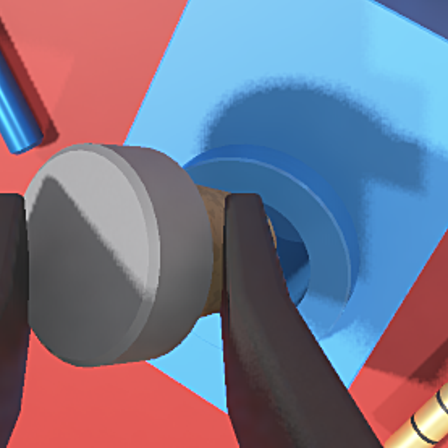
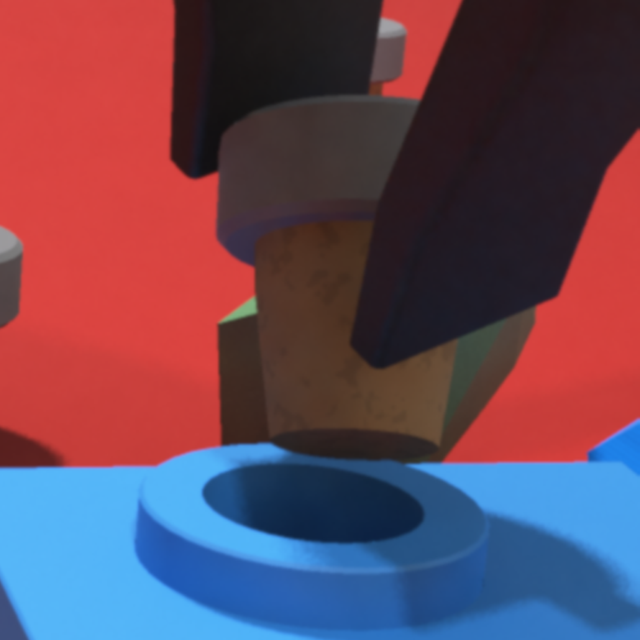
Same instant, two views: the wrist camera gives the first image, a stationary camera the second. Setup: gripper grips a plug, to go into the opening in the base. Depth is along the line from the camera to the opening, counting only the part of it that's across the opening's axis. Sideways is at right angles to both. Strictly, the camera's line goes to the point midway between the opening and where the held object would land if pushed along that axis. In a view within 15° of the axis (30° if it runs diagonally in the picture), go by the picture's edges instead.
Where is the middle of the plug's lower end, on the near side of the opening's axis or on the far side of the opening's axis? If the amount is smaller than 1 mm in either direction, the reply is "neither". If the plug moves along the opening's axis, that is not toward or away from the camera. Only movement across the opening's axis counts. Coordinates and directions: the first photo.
near side
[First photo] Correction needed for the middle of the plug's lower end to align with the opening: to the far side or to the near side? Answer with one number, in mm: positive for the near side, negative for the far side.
-4
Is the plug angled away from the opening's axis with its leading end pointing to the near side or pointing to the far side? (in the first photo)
far side
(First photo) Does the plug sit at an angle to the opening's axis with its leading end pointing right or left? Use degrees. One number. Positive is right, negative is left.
30
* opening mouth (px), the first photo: [243, 260]
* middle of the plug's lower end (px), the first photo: [234, 249]
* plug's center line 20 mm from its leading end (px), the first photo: [140, 251]
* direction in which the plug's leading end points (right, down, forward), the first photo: [0.70, 0.11, 0.70]
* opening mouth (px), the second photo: [312, 501]
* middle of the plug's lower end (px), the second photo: [353, 444]
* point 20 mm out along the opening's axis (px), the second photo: [331, 307]
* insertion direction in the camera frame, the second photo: [-0.03, 0.96, 0.29]
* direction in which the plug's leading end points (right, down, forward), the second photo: [-0.09, 0.97, -0.23]
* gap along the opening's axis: 5 mm
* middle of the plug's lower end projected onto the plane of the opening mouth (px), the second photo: [348, 495]
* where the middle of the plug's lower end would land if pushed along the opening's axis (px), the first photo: [245, 234]
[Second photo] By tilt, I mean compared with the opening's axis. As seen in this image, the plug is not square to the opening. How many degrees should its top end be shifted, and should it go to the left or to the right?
4 degrees, to the right
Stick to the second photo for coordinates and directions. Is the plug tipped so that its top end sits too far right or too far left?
left
